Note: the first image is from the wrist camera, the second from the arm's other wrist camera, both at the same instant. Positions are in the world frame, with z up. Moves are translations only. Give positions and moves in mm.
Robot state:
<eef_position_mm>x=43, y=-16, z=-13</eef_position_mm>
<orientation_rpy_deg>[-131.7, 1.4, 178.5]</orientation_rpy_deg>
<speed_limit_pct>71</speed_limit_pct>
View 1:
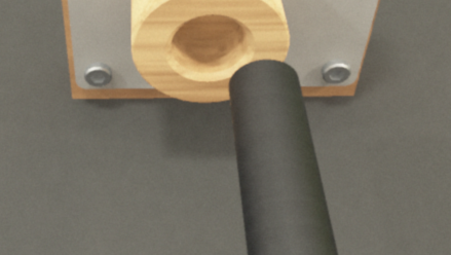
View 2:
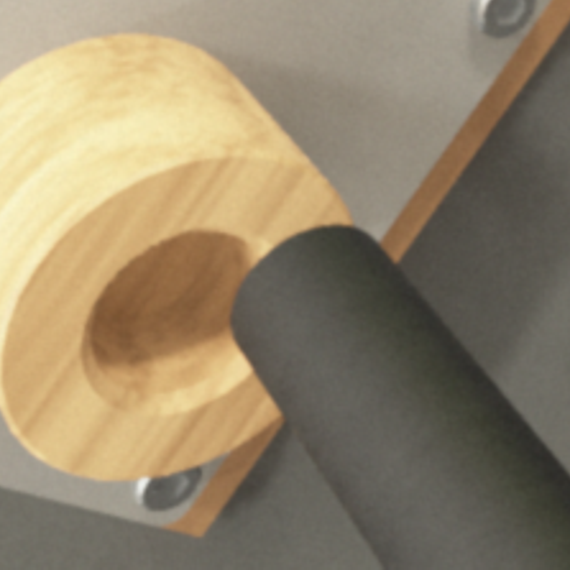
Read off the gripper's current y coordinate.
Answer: -16 mm
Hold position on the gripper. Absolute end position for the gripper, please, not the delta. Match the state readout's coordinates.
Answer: x=43, y=-16, z=-13
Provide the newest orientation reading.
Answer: [-131.7, 1.4, 178.5]
